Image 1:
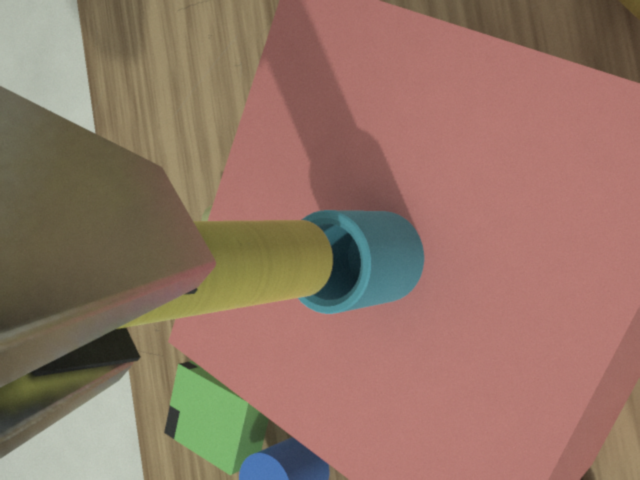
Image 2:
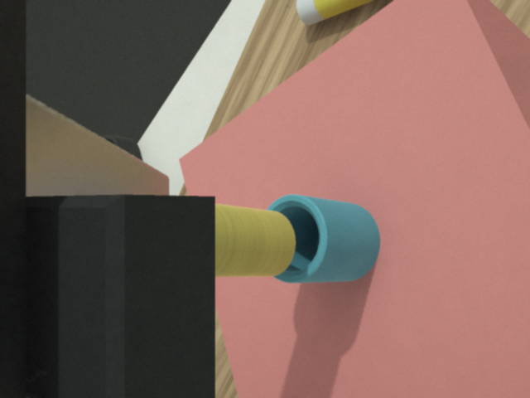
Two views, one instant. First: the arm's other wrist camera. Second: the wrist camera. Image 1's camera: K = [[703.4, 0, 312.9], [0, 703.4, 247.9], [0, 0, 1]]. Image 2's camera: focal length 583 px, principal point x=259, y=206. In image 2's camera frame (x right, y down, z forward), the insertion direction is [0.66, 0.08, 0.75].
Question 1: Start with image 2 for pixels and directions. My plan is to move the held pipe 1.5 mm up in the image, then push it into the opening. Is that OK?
Yes. It's already straight, so go ahead.
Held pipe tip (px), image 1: x=300, y=258
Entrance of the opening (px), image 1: x=324, y=262
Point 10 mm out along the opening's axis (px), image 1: x=295, y=264
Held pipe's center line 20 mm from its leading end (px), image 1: x=232, y=264
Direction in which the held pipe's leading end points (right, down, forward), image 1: [0.56, -0.04, 0.83]
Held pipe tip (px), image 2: x=269, y=243
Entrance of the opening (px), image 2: x=289, y=238
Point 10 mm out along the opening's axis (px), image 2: x=262, y=236
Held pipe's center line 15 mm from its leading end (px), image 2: x=223, y=240
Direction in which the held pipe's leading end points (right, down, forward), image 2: [0.66, 0.09, 0.75]
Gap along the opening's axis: 7.3 mm
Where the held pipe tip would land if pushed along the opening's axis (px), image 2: x=289, y=244
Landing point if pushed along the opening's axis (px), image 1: x=320, y=256
